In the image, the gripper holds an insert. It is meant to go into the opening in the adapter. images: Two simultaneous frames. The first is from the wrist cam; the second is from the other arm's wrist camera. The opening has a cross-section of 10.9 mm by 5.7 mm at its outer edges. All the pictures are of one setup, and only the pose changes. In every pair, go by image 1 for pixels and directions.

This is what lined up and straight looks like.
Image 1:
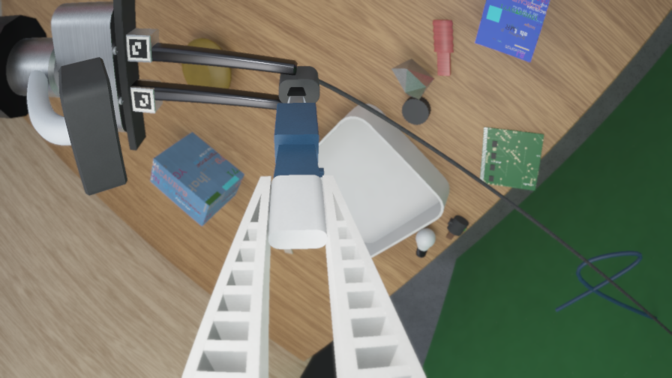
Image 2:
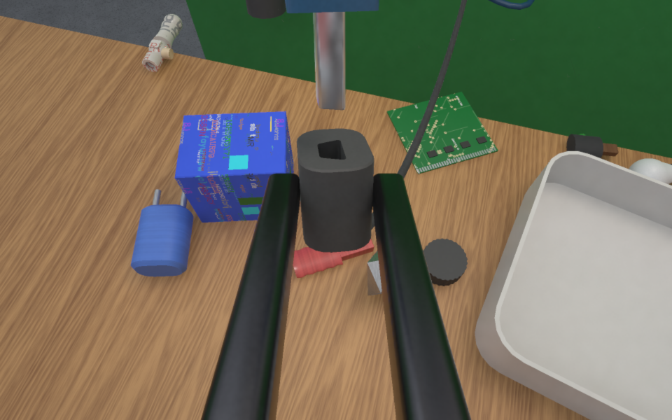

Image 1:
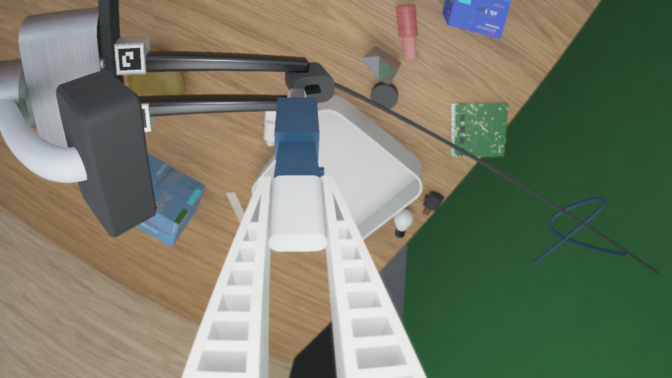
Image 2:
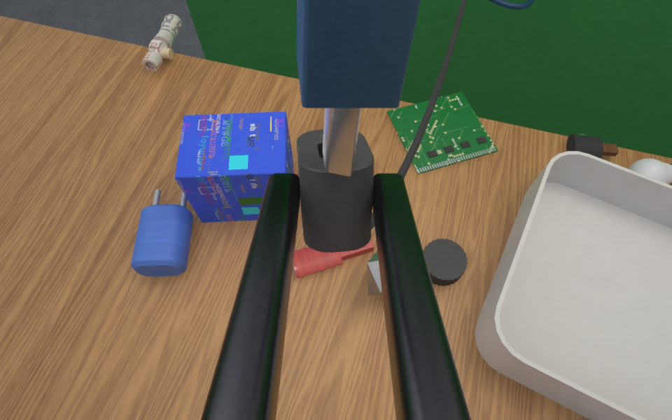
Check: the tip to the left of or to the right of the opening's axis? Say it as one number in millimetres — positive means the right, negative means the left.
-9
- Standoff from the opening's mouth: 2 mm
